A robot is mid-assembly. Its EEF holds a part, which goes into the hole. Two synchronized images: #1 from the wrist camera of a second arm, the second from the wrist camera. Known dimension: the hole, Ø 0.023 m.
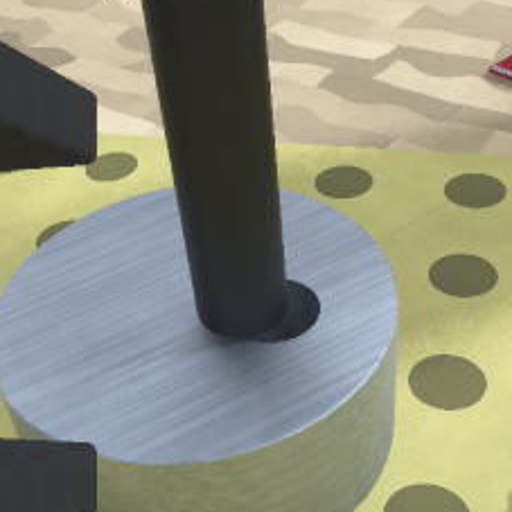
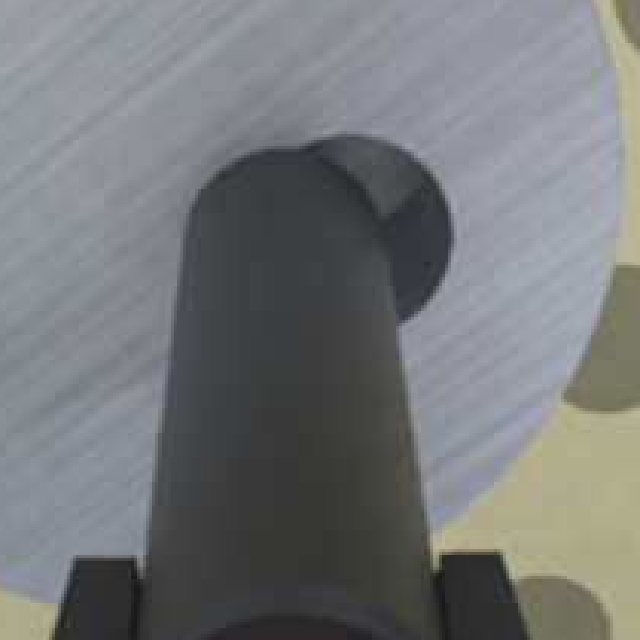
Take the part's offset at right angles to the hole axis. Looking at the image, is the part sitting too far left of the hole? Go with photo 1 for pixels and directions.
Yes
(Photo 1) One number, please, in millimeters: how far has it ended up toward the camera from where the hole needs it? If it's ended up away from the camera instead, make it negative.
-0.8 mm
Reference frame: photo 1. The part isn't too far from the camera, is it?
Yes, it is.
